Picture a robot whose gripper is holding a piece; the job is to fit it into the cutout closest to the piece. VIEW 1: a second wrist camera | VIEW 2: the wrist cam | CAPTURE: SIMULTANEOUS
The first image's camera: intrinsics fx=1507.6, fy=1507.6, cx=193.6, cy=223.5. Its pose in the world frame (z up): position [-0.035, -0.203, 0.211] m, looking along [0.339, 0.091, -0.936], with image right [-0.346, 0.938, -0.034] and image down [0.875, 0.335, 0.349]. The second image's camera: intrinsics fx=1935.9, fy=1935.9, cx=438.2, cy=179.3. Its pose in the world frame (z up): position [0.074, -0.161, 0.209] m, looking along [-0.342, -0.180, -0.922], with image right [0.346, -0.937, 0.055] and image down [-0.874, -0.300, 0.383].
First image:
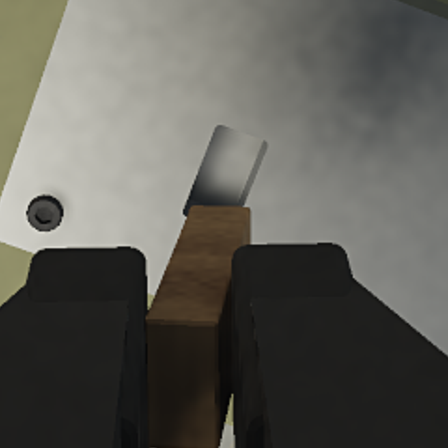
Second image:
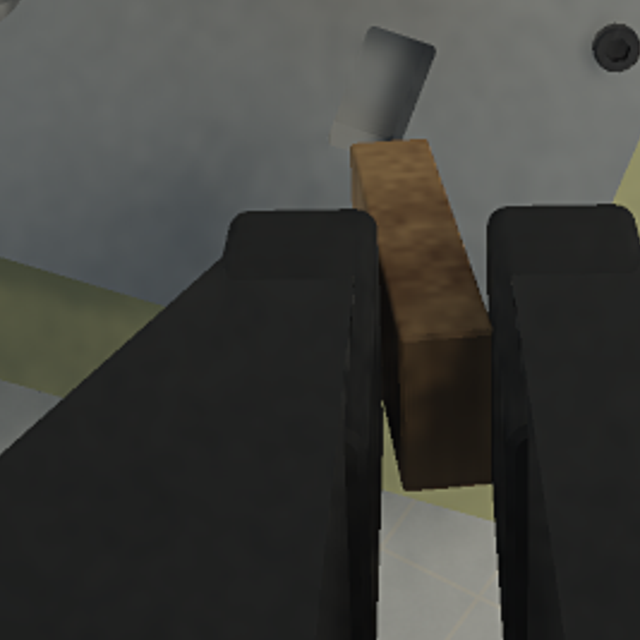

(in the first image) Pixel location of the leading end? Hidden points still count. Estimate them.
x=221, y=260
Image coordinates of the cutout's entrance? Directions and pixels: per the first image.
x=224, y=179
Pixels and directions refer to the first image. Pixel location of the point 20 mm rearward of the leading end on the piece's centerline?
x=197, y=336
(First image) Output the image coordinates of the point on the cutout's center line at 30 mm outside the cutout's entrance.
x=220, y=277
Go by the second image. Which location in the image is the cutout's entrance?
x=381, y=95
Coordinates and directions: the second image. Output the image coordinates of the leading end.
x=390, y=207
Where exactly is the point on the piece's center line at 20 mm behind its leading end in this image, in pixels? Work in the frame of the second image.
x=425, y=331
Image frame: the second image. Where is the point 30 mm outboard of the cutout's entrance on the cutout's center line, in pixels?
x=392, y=231
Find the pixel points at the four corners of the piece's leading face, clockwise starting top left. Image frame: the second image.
x=349, y=142, x=428, y=136, x=430, y=270, x=353, y=276
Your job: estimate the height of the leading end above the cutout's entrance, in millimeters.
26
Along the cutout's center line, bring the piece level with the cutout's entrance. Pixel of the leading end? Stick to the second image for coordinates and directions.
x=381, y=95
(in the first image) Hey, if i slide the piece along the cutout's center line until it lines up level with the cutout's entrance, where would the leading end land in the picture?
x=224, y=178
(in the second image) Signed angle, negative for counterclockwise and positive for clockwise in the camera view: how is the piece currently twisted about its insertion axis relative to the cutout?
-21.1°
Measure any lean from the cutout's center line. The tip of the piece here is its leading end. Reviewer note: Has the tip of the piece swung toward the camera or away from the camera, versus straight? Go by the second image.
The tip has swung 2.4° toward the camera.
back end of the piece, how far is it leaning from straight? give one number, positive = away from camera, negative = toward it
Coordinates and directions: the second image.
+2.4°
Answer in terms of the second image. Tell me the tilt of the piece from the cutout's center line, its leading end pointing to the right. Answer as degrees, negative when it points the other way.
-4.9
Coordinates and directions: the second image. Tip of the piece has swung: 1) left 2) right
1
